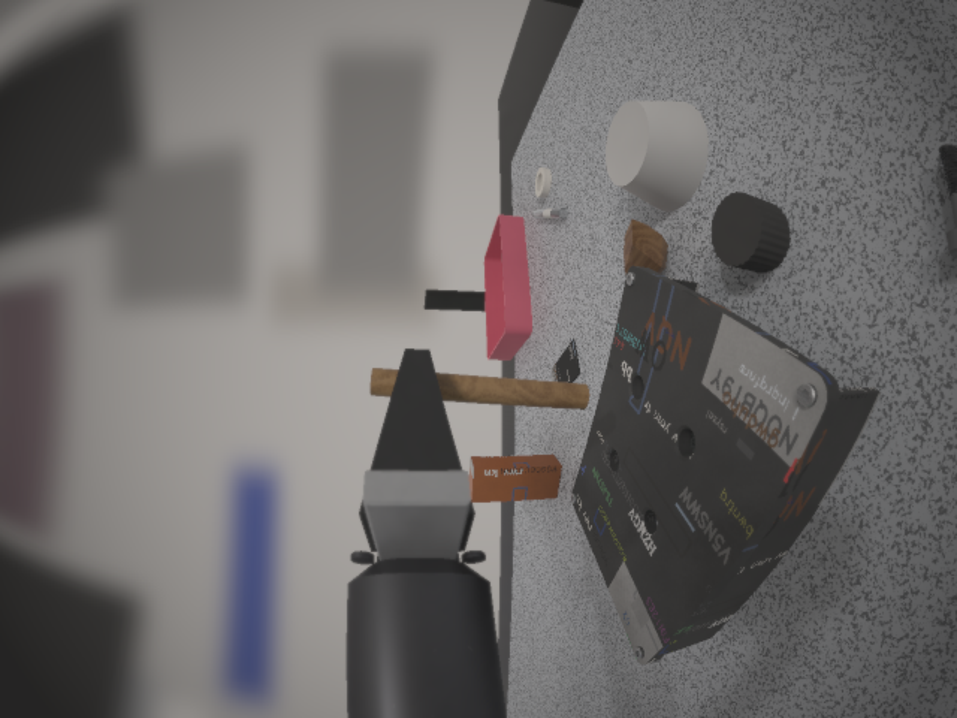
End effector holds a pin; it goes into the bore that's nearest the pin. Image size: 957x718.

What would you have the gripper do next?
Swing the pin's back end 3 deg toward the bottom of the picture, pivoting on its tip. Move the pin 3 mm toward the top of the picture and 2 mm to the far side. Then slide it straight in.
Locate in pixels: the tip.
x=584, y=396
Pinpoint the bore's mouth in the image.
x=635, y=387
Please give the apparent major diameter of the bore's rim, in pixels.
25 px
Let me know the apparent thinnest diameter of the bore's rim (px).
12 px
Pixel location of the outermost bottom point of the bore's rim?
x=635, y=399
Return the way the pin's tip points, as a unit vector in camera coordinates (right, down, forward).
[0.99, 0.08, 0.15]
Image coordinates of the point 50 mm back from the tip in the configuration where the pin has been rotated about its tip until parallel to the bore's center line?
x=443, y=396
